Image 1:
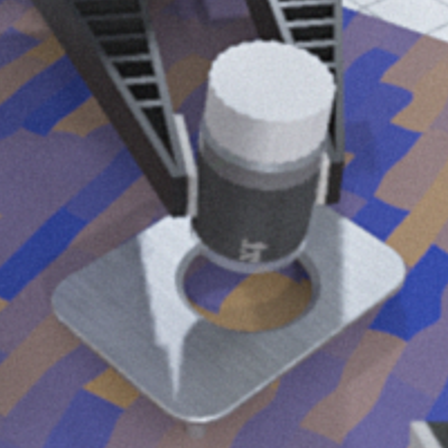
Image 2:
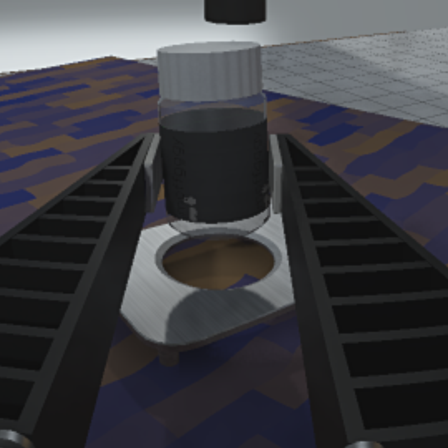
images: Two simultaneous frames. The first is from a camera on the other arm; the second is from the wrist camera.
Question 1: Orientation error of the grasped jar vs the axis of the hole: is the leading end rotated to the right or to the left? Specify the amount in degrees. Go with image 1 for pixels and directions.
left, 4 deg

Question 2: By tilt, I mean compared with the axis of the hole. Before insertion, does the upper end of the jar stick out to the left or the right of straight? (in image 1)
right
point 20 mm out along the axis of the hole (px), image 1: (251, 221)
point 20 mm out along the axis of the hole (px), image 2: (217, 194)
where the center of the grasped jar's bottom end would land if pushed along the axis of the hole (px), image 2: (219, 261)
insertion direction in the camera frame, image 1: [-0.01, 0.74, 0.67]
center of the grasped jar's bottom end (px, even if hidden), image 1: (246, 235)
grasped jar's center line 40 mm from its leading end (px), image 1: (266, 113)
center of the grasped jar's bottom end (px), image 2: (219, 222)

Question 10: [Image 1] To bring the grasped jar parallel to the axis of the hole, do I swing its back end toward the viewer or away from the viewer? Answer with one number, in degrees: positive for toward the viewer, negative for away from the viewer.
-4

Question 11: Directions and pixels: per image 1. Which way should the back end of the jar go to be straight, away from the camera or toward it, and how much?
Away from the camera, 4 degrees.
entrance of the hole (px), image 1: (247, 280)

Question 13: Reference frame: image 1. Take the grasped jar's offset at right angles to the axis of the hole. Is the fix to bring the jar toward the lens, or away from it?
Toward the lens, 3 mm.

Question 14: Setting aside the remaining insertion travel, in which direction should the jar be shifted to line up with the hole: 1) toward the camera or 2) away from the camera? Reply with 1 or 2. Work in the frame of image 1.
1
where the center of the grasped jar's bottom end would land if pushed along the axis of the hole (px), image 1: (244, 272)
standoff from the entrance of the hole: 13 mm
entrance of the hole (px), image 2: (218, 256)
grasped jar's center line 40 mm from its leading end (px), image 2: (210, 82)
